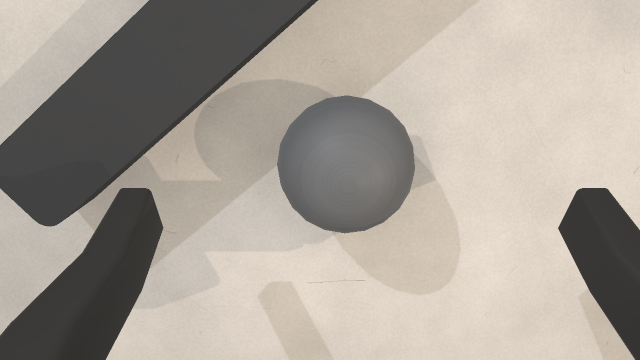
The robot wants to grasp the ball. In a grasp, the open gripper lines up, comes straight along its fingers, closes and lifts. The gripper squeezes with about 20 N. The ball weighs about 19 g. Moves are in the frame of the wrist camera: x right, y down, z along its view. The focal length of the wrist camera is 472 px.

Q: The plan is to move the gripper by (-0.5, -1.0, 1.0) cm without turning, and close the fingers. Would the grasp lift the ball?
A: Yes

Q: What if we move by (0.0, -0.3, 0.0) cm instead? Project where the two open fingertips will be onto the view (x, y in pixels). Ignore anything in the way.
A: (157, 199) and (566, 199)

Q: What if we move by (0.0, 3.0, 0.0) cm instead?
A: (157, 324) and (566, 325)

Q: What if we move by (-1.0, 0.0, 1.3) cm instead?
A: (137, 207) and (507, 207)

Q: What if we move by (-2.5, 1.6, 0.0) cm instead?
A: (63, 270) and (471, 270)

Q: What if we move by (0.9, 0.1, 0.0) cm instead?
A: (191, 212) and (600, 213)
